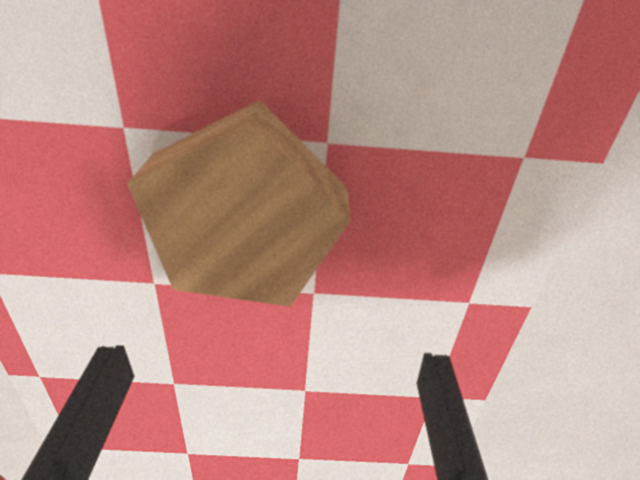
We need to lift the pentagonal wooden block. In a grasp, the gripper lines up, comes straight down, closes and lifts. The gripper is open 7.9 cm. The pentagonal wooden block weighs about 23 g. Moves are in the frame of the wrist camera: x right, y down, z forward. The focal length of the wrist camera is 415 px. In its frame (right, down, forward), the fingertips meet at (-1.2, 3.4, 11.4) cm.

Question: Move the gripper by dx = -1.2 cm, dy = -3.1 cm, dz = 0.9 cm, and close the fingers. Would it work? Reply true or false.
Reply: true
